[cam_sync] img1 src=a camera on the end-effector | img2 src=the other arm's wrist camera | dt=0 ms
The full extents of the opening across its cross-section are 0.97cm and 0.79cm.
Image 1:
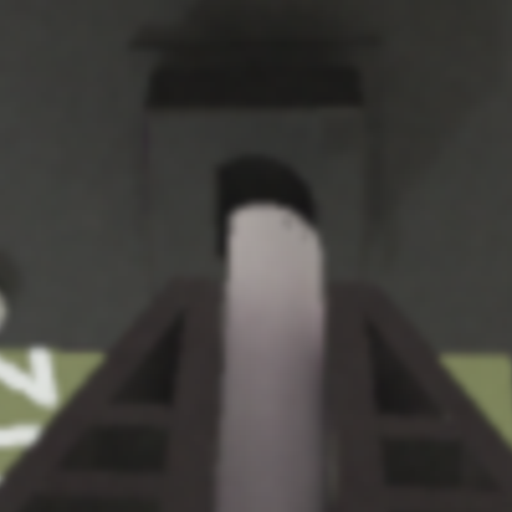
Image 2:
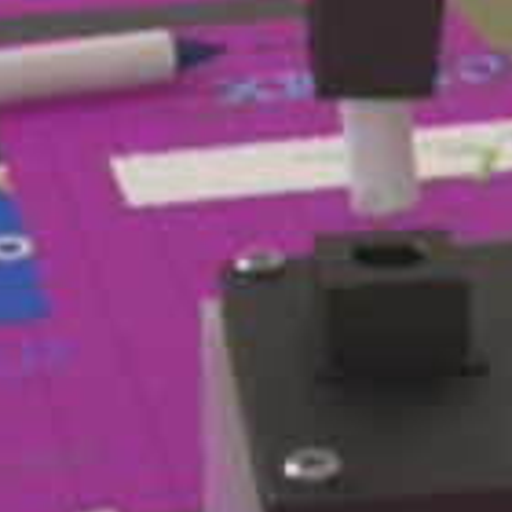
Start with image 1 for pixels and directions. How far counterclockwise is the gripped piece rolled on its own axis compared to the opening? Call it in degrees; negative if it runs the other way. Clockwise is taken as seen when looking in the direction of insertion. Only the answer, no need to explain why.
-2
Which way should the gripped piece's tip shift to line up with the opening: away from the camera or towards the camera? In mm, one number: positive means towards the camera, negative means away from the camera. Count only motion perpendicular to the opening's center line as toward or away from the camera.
0
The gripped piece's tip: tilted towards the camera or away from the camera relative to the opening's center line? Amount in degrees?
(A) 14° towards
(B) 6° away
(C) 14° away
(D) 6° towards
D
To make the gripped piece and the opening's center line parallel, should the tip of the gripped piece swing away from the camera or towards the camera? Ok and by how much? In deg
6° away
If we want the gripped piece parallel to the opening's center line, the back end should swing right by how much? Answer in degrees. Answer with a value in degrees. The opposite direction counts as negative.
0
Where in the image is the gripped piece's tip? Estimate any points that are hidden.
[264, 250]
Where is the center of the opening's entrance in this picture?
[255, 213]
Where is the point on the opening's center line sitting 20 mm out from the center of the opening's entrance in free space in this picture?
[251, 325]
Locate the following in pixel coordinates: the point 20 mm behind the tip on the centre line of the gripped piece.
[260, 401]
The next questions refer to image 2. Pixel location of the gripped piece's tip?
[387, 204]
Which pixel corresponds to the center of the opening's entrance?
[388, 253]
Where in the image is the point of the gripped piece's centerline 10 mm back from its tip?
[377, 129]
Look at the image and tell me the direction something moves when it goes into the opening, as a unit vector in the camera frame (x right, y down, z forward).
[0.01, 0.98, 0.17]
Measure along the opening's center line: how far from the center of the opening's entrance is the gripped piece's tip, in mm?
7 mm
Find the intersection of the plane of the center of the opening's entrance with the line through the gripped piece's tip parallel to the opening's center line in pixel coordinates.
[387, 256]
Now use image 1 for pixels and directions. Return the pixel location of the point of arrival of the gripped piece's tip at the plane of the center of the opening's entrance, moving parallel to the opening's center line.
[264, 215]
